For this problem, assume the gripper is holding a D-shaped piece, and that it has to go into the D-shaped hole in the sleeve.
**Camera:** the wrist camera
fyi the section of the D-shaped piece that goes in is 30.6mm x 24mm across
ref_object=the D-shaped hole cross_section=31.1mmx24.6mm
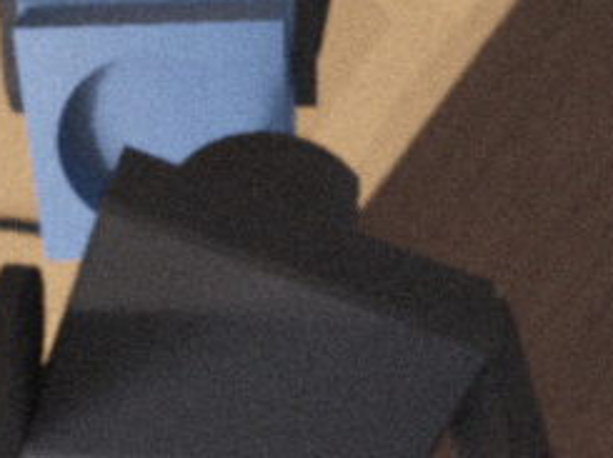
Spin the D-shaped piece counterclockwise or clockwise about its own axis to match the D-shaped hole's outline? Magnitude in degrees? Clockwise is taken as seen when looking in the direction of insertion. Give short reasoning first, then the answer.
Across its leading end, its midline runs from (193, 199) to (338, 253)
Matched to the D-shaped hole, that would run from (189, 225) to (344, 228)
So it's rolled about 22° clockwise
Answer: 22° counterclockwise

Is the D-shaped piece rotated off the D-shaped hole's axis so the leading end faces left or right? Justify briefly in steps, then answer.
Leading end at (266, 226)
30 mm back along its center line: (243, 354)
If it were straight, that would be at (259, 351)
The difference has a component of 15.1 px left
At about 8.47 px/mm, that's 15.1 / 8.47 = 1.8 mm
Its back end leans asin(1.8 / 30) = 3° that way, so its leading end points right
Answer: right

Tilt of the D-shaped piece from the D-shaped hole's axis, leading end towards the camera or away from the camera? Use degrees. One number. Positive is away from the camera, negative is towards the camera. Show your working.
Leading end at (266, 226)
30 mm back along its center line: (243, 354)
If it were straight, that would be at (259, 351)
The difference has a component of 5.6 px away from the camera
At about 6.94 px/mm, that's 5.6 / 6.94 = 0.8 mm
Its back end leans asin(0.8 / 30) = 2° that way, so its leading end points towards the camera
Answer: -2

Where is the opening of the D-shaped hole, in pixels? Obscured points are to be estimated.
(155, 148)

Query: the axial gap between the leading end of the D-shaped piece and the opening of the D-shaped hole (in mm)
22.3

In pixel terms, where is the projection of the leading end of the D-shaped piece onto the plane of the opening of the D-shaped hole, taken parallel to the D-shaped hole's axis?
(270, 155)

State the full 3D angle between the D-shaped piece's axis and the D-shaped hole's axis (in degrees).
4
